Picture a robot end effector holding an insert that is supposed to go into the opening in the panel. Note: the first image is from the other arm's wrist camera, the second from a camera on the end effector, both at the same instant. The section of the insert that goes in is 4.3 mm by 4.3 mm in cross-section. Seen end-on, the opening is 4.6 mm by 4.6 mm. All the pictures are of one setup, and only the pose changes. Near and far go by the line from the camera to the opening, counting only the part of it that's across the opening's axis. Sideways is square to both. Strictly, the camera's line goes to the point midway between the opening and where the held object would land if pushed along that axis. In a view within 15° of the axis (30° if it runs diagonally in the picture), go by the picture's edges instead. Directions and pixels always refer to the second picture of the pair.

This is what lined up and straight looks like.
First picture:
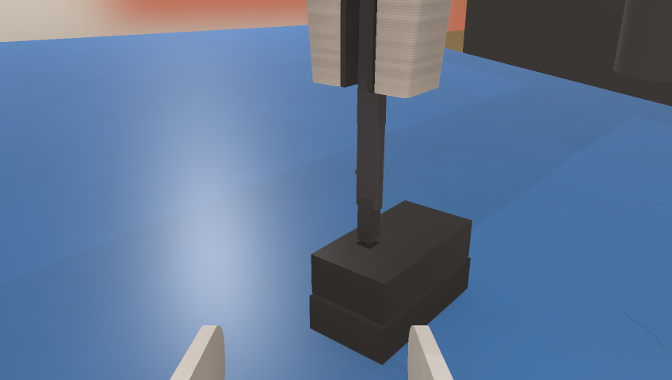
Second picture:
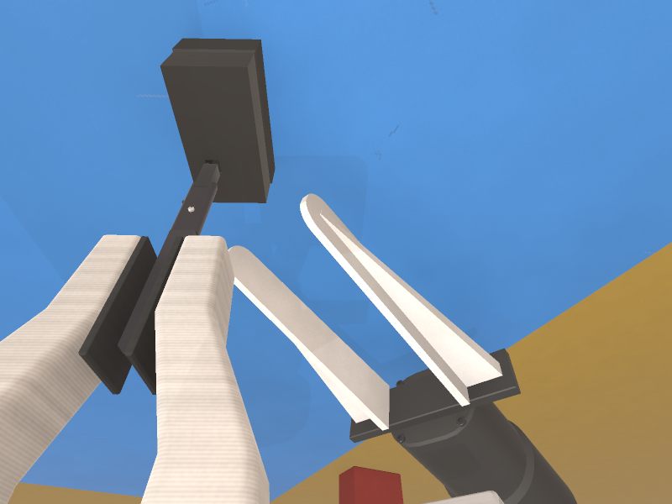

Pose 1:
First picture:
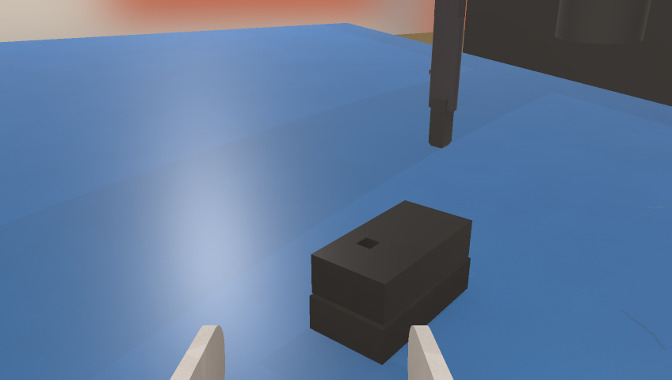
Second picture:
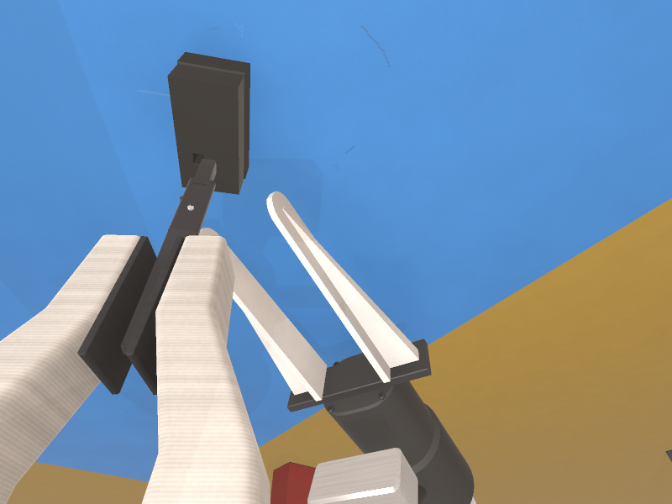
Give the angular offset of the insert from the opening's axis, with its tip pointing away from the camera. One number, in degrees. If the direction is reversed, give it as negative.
-1
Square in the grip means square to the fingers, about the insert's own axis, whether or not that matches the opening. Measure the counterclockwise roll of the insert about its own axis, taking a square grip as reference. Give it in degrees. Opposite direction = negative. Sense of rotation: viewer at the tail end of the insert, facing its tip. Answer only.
-10
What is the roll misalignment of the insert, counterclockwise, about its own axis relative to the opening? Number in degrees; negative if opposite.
-2
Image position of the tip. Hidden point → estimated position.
(209, 164)
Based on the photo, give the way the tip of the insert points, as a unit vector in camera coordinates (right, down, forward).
[-0.02, -0.72, 0.70]
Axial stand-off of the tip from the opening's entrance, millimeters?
26.3 mm
